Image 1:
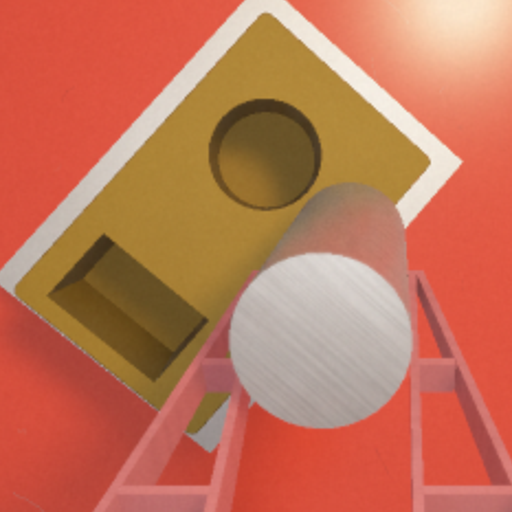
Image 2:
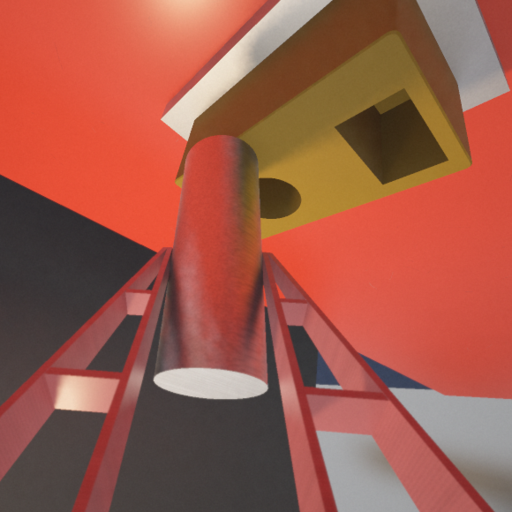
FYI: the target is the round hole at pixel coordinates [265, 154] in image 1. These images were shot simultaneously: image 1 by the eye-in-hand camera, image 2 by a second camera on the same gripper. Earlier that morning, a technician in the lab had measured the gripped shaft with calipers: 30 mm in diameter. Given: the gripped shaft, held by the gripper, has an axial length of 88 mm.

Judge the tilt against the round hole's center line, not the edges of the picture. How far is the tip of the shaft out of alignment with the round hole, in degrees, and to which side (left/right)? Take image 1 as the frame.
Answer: 8.3 degrees, right

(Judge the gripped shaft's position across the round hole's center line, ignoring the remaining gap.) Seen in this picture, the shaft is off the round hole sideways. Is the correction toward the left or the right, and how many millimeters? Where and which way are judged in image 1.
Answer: Toward the left, 22.4 mm

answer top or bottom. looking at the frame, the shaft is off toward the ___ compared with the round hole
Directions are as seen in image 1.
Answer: bottom

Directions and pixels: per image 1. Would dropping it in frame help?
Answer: No

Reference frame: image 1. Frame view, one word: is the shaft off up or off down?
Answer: down

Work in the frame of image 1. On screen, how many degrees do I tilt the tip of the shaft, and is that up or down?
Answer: 7.8°, down

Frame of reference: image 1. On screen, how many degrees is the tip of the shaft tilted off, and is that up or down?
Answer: 7.8°, up

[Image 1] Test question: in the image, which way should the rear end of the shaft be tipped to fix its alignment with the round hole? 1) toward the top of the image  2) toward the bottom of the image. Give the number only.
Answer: 1
